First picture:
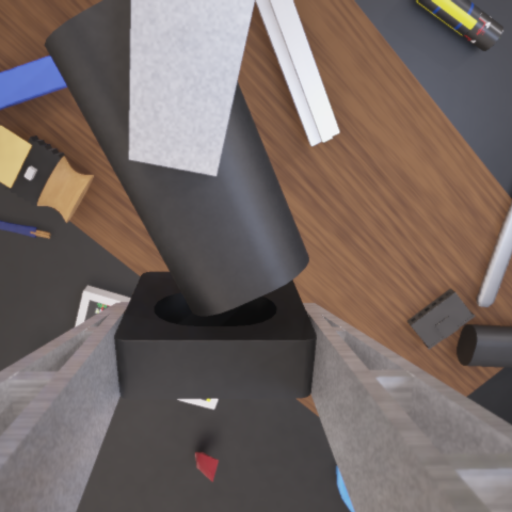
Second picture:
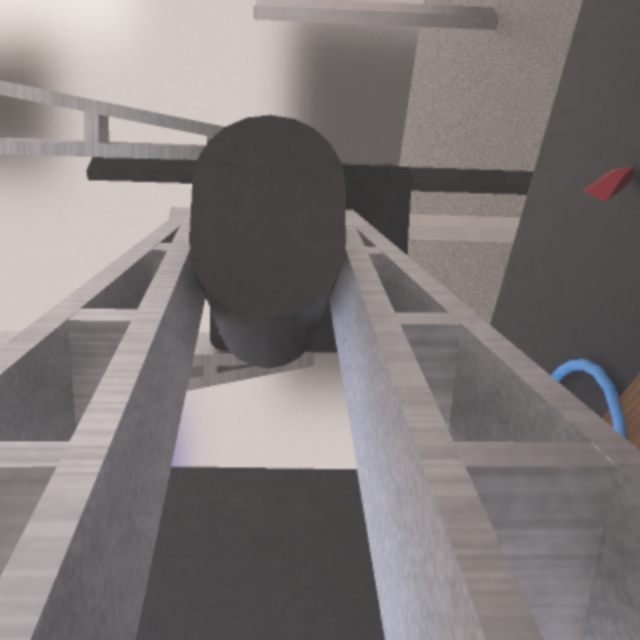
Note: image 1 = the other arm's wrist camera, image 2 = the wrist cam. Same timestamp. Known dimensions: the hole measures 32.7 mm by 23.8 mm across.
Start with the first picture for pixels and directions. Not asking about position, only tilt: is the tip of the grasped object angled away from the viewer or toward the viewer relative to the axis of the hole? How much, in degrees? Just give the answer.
Away, 1°
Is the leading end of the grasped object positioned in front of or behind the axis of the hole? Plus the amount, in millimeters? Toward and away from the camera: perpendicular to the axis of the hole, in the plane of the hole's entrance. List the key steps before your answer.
Tip at [249, 282], hole at [215, 307]
Gap along the axis ≈ 8.9 mm
Pushed straight in, it lands at [248, 314]
Its miss has a component of 7.1 px toward the viewer
Scale that way ≈ 1.52 px/mm
Offset = 7.1 / 1.52 = 4.7 mm
So: In front, 4.7 mm
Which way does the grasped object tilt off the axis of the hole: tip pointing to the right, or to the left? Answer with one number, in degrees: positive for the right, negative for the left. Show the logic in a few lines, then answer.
Tip at [249, 282]
50 mm back along its center line: [151, 77]
If it were straight, that would be at [256, 54]
The difference has a component of 105.1 px to the left
At about 4.84 px/mm, that's 105.1 / 4.84 = 21.7 mm
Its back end leans asin(21.7 / 50) = 26° that way, so its tip points to the right
So: +26
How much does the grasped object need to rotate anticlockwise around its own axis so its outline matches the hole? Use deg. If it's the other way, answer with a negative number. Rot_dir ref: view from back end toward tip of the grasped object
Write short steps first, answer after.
Across its tip, its midline runs from [192, 307] to [307, 255]
Matched to the hole, that would run from [192, 307] to [308, 256]
So it's rolled about 1° anticlockwise
So: -1
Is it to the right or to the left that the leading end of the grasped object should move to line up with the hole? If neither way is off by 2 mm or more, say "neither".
Left
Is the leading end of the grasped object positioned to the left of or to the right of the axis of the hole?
Right
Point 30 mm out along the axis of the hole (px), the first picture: [215, 192]
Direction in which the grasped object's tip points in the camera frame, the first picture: [0.41, 0.82, 0.41]
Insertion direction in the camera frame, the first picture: [-0.03, 0.91, 0.42]
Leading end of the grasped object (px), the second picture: [268, 299]
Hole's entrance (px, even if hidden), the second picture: [290, 258]
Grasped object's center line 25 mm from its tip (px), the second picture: [268, 273]
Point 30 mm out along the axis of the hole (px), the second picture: [293, 284]
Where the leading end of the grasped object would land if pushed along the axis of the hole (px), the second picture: [269, 290]
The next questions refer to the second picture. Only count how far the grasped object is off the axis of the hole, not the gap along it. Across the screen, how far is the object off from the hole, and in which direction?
5.3 mm to the left
